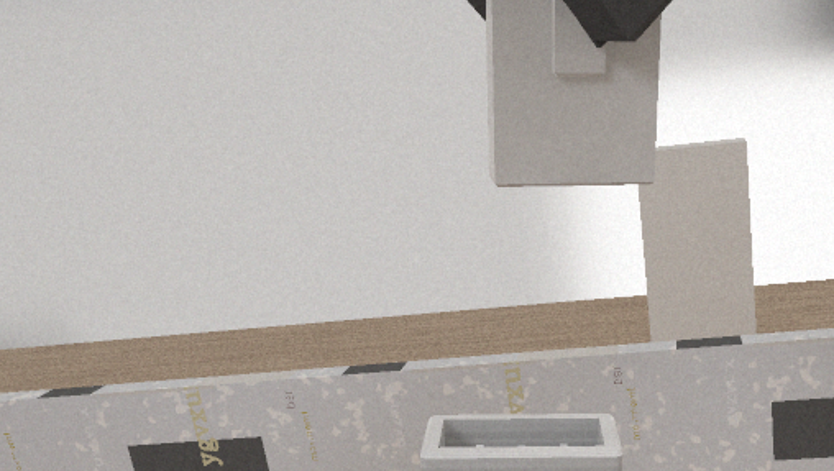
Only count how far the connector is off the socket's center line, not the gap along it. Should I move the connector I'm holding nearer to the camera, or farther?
I should move it nearer.
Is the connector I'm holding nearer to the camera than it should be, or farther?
It's farther than it should be.
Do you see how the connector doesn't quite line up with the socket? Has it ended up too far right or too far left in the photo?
It's ended up too far right.
